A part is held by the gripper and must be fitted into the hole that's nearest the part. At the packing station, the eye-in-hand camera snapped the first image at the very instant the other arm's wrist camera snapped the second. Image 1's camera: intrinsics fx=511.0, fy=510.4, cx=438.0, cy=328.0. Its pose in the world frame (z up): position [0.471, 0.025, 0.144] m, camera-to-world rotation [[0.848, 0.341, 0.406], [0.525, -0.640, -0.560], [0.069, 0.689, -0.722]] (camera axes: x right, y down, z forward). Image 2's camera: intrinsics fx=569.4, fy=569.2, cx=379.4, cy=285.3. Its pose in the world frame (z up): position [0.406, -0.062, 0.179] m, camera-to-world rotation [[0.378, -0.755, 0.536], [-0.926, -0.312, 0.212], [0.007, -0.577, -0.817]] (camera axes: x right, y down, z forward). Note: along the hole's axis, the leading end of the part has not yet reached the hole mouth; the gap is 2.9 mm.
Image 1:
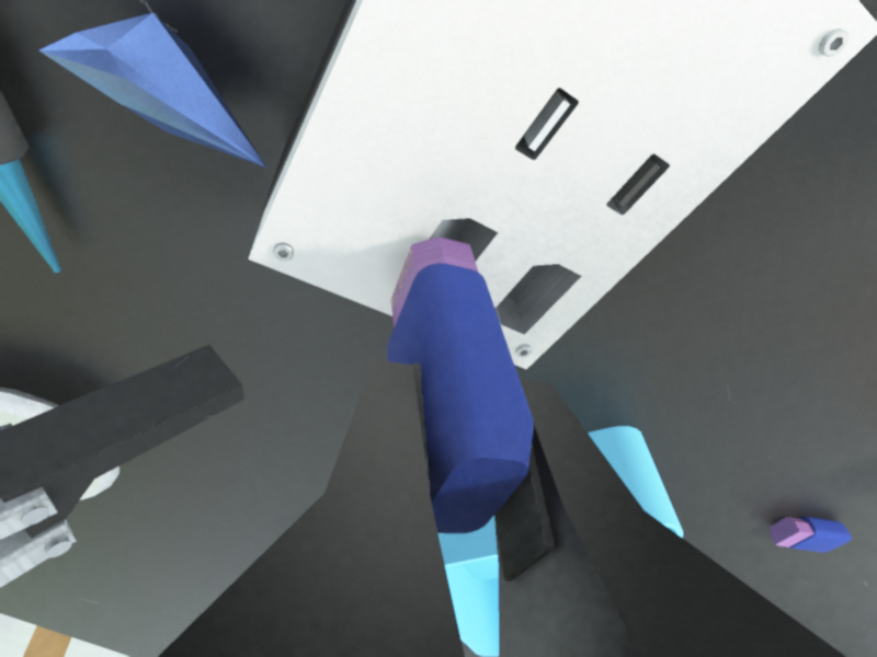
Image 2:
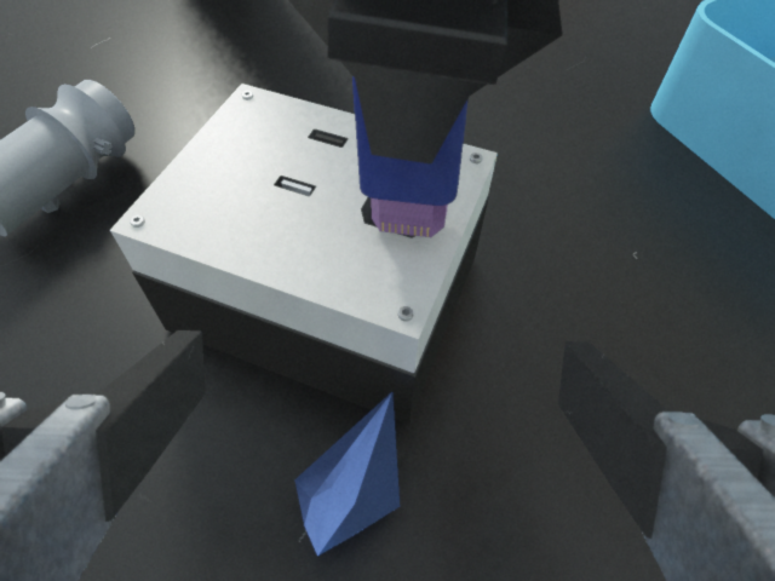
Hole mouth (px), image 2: (395, 216)
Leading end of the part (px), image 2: (408, 220)
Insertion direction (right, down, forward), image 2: [-0.01, 0.58, 0.82]
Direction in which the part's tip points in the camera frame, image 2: [0.02, 0.63, 0.78]
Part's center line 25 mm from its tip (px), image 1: (443, 362)
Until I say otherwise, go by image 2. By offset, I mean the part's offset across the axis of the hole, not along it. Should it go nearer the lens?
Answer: No
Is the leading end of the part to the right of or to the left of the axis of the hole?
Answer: Right
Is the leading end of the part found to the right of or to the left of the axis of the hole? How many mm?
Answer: 3.9 mm right
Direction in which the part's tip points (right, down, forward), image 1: [-0.14, -0.67, 0.73]
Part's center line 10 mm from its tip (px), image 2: (409, 193)
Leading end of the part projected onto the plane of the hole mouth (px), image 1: (425, 269)
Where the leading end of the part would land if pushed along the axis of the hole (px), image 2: (408, 227)
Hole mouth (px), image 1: (447, 257)
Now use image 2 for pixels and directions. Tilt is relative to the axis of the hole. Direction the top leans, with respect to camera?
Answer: Away from the camera.
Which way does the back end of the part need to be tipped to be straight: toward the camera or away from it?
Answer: The back end needs to be tipped toward the camera.
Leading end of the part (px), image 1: (426, 277)
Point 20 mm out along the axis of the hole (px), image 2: (397, 164)
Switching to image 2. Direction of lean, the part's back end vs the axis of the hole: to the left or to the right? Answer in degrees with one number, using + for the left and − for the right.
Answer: 2
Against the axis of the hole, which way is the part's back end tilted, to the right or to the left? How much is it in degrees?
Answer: 2° left
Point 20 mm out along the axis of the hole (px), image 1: (456, 321)
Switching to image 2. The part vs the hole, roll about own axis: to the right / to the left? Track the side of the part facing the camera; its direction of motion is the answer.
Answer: Right
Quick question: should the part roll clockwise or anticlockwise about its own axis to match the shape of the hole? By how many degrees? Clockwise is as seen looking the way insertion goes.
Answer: 11° clockwise
